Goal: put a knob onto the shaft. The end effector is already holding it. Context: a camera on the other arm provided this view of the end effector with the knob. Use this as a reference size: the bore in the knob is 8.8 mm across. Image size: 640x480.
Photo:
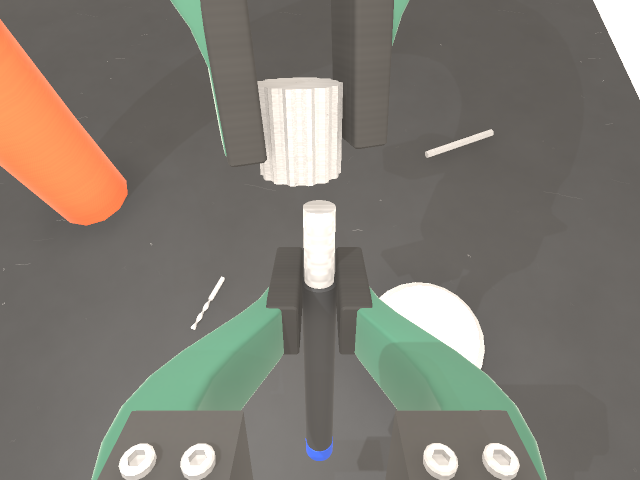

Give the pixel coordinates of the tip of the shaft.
(319, 206)

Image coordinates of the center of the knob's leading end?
(300, 171)

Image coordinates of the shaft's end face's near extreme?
(319, 213)

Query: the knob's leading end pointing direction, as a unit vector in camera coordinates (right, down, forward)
[0.01, 0.87, 0.50]

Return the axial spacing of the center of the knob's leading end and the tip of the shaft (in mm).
9.8

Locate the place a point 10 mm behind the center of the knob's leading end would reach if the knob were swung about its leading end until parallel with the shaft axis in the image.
(299, 129)

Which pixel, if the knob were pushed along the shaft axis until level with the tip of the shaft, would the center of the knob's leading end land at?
(301, 208)

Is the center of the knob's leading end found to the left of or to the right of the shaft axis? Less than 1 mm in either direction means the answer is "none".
left

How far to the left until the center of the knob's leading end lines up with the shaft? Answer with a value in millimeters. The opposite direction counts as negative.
-4.5

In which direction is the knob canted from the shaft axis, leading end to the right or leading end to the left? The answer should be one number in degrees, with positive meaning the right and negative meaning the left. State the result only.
0.4

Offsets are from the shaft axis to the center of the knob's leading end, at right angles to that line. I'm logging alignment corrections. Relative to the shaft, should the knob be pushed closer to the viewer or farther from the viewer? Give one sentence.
It should be pushed farther from the viewer.

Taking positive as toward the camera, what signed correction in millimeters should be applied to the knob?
-1.0 mm

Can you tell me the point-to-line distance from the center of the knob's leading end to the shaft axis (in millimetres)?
4.6
